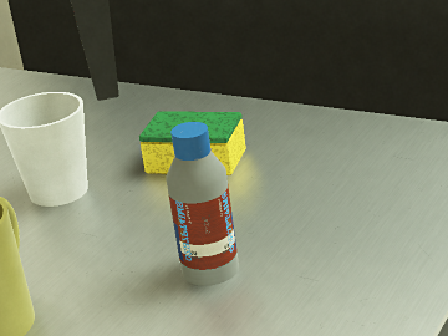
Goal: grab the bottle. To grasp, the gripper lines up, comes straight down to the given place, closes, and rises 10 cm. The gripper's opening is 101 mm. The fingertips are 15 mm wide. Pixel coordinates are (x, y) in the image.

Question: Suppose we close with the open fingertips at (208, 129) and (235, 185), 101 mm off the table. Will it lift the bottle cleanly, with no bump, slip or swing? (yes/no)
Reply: no
